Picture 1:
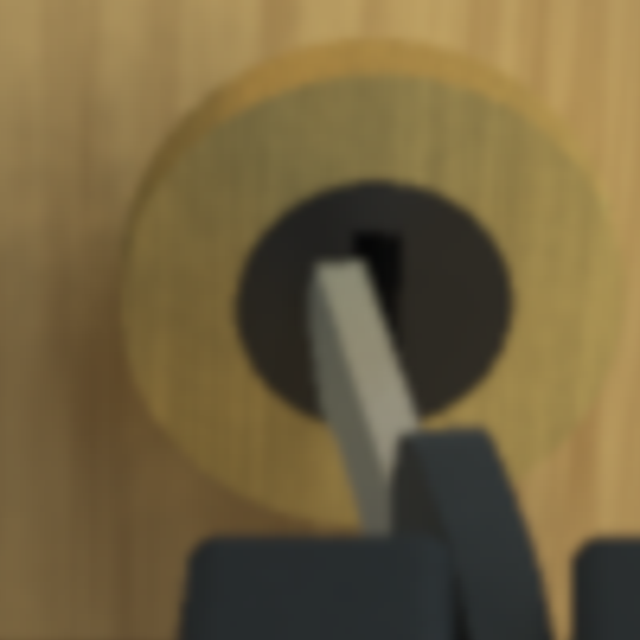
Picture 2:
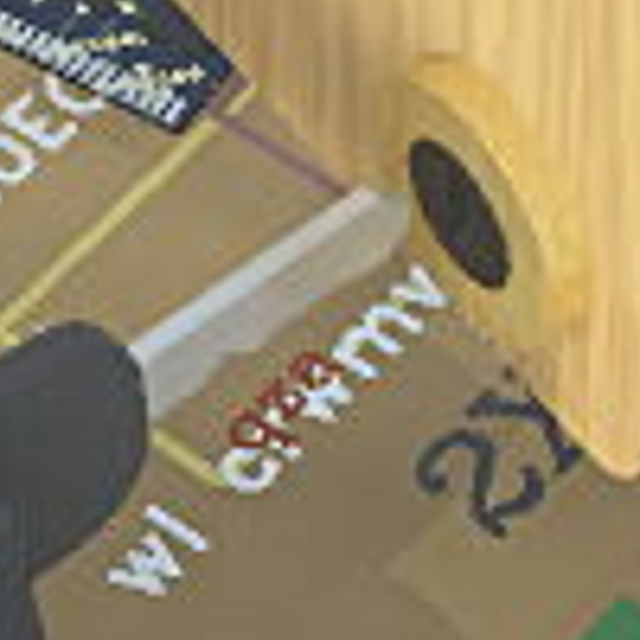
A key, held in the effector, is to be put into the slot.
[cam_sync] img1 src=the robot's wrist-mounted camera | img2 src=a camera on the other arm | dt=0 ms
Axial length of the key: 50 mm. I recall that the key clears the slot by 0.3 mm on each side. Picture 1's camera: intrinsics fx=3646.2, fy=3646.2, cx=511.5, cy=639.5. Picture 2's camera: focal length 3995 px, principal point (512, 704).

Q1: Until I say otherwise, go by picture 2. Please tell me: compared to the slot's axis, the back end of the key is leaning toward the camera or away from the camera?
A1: Toward
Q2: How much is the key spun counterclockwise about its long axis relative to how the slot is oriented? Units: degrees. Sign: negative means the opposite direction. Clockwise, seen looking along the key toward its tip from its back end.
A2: +4
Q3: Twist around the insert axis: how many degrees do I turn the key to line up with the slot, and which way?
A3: 4°, clockwise
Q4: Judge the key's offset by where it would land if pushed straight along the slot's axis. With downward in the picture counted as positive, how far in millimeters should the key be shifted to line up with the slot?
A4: +3 mm
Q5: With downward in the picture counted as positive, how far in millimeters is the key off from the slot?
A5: -3 mm
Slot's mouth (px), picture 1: (374, 307)
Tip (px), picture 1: (331, 311)
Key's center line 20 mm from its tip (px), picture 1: (399, 515)
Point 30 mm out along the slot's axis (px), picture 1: (415, 635)
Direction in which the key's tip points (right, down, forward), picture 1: [-0.18, -0.51, 0.84]
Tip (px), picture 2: (402, 205)
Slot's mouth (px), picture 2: (459, 214)
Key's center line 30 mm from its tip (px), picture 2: (105, 410)
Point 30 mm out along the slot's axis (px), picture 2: (143, 399)
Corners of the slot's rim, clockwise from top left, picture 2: (449, 171), (469, 192), (468, 256), (449, 235)
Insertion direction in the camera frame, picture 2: [0.80, -0.51, 0.32]
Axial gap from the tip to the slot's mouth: 4 mm
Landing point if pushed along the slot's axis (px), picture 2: (441, 182)
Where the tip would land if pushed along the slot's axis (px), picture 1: (328, 274)
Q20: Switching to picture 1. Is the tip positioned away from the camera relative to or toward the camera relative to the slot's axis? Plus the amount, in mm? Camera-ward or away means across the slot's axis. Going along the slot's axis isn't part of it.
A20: Toward, 2 mm
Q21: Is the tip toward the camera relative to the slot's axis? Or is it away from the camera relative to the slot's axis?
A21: Toward
